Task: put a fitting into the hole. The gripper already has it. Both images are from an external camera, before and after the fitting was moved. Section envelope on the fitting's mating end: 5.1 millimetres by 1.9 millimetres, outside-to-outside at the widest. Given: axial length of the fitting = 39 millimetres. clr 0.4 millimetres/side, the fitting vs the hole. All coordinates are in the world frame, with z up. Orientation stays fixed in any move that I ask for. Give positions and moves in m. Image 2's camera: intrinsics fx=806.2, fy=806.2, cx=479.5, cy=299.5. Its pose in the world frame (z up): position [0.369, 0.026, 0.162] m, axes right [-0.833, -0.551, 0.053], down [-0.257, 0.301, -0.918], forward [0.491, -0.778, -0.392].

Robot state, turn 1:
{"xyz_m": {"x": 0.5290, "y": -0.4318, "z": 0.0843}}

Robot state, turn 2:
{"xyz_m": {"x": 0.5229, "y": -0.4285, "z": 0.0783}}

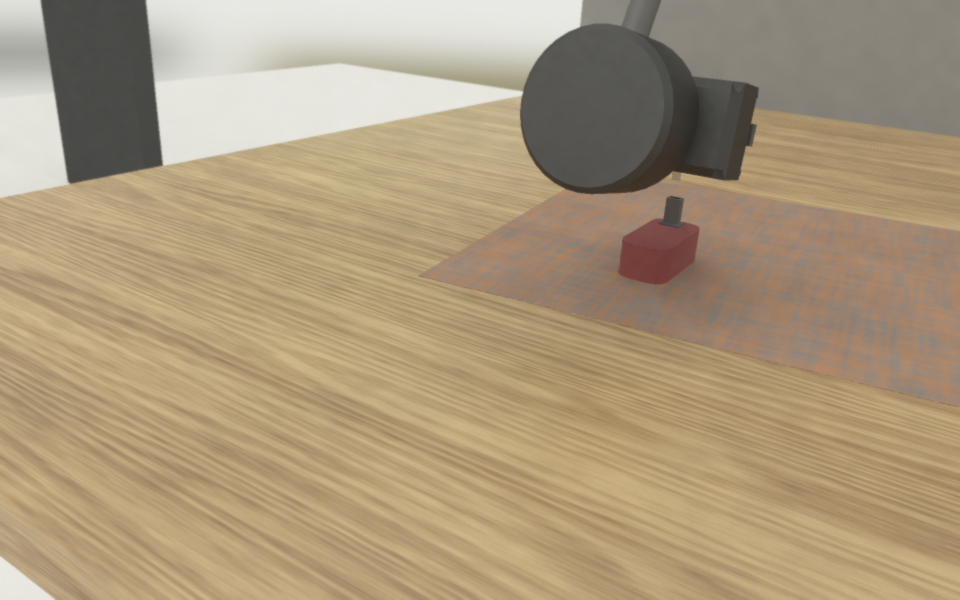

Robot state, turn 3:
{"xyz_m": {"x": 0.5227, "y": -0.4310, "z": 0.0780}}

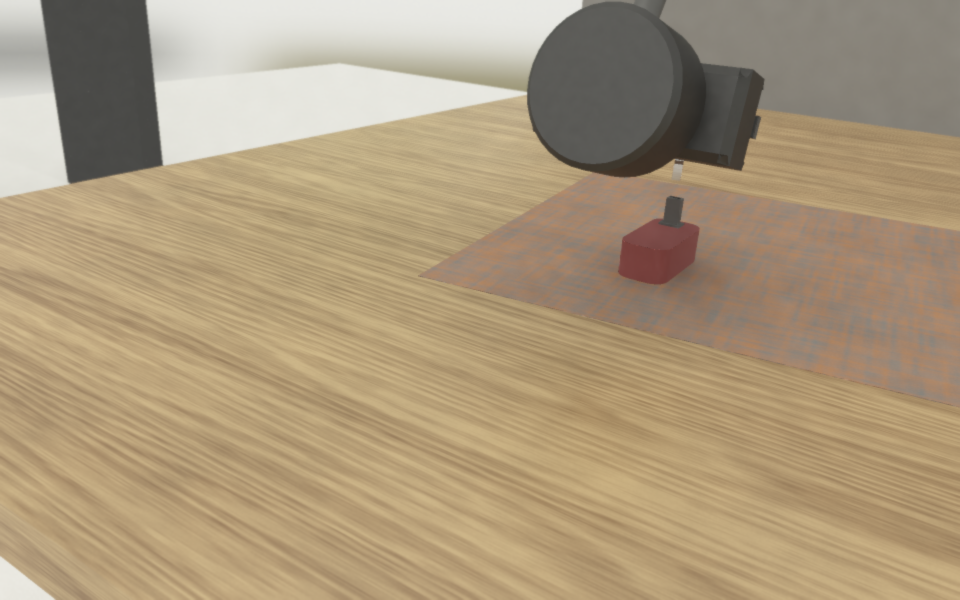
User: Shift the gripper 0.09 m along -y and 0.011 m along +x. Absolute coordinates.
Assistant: {"x": 0.5337, "y": -0.5210, "z": 0.0780}
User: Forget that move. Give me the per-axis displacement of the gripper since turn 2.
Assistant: {"x": -0.0002, "y": -0.0025, "z": -0.0003}
